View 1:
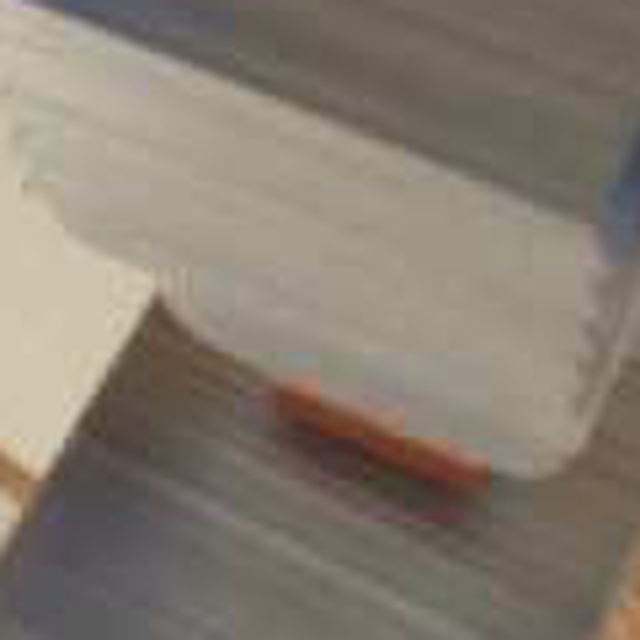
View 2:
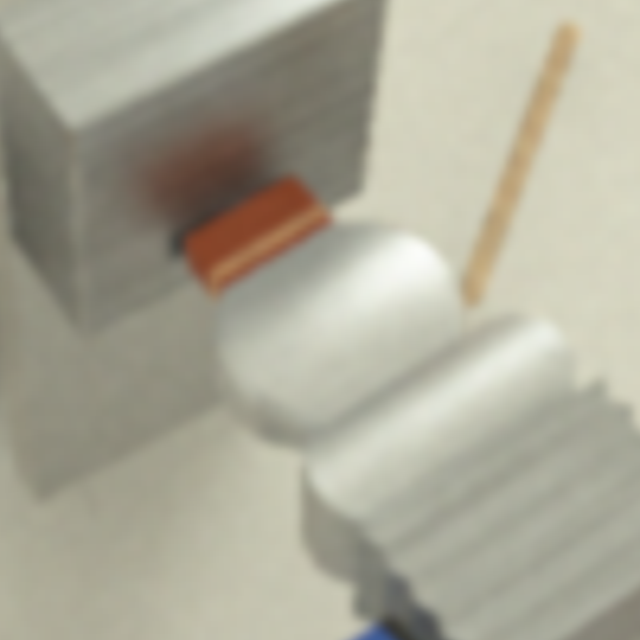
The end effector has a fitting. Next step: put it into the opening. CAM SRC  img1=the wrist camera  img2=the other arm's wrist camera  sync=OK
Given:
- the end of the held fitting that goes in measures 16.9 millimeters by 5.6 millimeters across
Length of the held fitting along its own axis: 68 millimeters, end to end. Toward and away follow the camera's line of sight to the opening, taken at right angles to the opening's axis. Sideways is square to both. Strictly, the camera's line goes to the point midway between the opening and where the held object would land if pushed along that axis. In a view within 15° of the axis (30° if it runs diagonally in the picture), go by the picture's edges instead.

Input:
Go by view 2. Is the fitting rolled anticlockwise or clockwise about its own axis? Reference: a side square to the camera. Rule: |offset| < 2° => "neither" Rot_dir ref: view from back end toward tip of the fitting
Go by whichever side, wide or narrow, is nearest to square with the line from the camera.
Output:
Clockwise
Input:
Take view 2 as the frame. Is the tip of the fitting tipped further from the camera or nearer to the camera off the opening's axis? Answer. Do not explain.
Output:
Nearer
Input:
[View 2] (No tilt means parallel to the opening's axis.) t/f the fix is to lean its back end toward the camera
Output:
true
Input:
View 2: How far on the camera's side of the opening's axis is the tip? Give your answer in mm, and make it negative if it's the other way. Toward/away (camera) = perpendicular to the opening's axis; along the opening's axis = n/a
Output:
+3
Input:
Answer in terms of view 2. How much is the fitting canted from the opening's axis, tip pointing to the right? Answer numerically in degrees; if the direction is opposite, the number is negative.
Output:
-2
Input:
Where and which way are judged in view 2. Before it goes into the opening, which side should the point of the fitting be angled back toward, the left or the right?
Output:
It should be angled back toward the right.
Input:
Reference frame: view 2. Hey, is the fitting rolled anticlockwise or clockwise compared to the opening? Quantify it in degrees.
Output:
Anticlockwise, 2°
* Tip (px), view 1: (388, 420)
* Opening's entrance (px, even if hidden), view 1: (402, 398)
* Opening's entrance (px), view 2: (229, 217)
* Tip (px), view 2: (238, 217)
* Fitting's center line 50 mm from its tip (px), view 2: (493, 519)
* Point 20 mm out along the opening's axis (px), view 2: (318, 333)
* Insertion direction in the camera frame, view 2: [-0.50, -0.70, 0.50]
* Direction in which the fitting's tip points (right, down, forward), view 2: [-0.54, -0.69, 0.48]
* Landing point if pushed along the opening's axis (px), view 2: (230, 206)
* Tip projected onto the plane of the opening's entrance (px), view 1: (387, 428)
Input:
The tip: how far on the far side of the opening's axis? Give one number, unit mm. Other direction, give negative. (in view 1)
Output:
-3
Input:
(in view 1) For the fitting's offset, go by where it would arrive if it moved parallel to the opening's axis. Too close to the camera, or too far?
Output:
Too close.
